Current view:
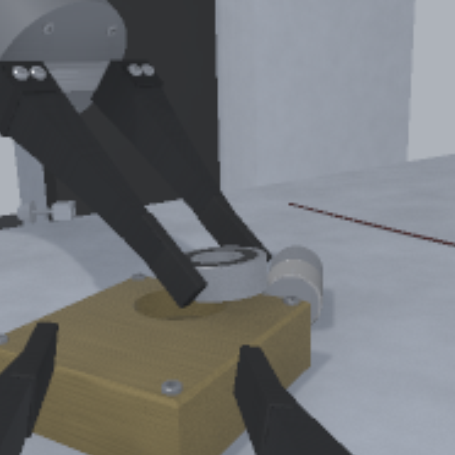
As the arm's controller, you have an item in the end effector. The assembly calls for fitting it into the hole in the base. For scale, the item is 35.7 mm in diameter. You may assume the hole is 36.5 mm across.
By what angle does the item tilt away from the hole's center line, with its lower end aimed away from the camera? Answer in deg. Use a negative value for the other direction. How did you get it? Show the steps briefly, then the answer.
If it were straight, the item would be seen about 72° from end-on
It's seen about 75° from end-on
Its rear end leans 75 - 72 = 3° away from the camera, so its lower end points toward the camera
Answer: -3
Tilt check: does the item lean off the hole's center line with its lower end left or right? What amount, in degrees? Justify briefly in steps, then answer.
Lower end at (219, 287)
10 mm back along its center line: (217, 261)
If it were straight, that would be at (218, 262)
The difference has a component of 1.0 px left
At about 2.73 px/mm, that's 1.0 / 2.73 = 0.4 mm
Its rear end leans asin(0.4 / 10) = 2° that way, so its lower end points right
Answer: right, 2°
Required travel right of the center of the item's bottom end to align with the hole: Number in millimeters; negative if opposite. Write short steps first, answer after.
Lower end at (219, 287), hole at (180, 302)
Gap along the axis ≈ 6.2 mm
Pushed straight in, it lands at (219, 303)
Its miss has a component of 38.7 px right
Scale that way ≈ 2.65 px/mm
Offset = 38.7 / 2.65 = 14.6 mm
Answer: -14.6
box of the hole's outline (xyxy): [133, 288, 228, 320]
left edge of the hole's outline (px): (133, 304)
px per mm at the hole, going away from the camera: 0.9
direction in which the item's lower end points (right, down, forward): [0.10, 0.97, 0.21]
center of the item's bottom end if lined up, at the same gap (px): (180, 287)
